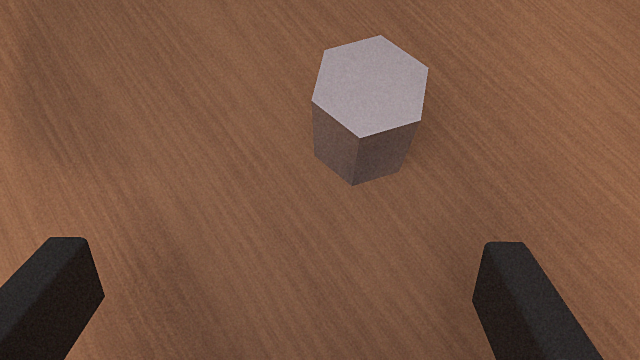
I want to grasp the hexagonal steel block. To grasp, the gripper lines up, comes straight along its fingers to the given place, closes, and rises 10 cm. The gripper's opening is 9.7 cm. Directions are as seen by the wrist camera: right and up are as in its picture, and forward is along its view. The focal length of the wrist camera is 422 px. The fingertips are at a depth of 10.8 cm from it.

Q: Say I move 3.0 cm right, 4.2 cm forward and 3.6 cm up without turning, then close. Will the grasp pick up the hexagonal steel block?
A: Yes.
